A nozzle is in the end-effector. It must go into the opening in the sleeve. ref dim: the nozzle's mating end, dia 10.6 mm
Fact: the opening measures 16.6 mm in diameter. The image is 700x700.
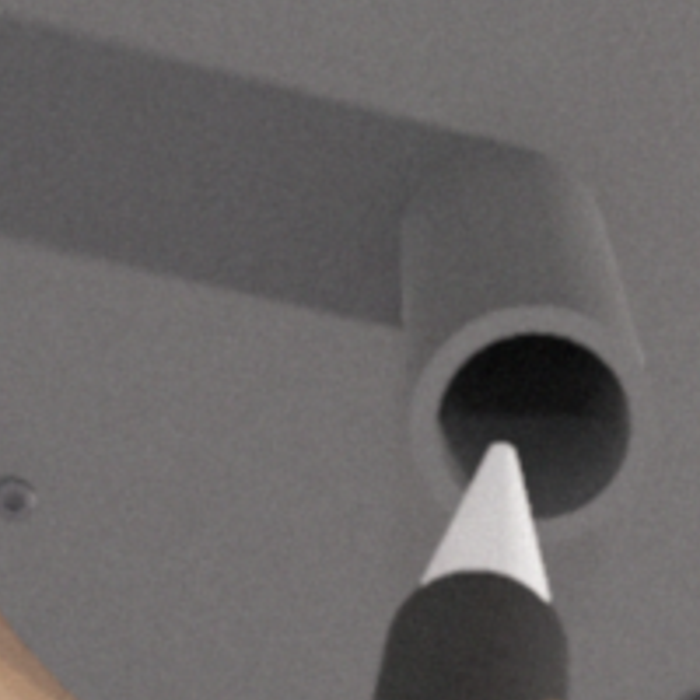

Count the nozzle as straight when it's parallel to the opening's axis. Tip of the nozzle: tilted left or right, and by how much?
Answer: Right by 3°

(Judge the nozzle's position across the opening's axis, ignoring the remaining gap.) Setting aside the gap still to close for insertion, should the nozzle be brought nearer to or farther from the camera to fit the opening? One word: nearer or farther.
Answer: farther

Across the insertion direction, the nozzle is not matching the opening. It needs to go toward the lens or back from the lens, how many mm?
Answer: Back from the lens, 1.1 mm.

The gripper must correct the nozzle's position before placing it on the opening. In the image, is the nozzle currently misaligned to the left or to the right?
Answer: To the left

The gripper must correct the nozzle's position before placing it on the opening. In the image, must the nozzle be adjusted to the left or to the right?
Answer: To the right

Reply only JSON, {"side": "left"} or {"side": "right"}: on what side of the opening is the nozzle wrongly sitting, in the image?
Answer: {"side": "left"}

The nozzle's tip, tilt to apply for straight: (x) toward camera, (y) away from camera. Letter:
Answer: x

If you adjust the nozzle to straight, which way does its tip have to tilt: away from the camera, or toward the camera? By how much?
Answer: Toward the camera, 6 degrees
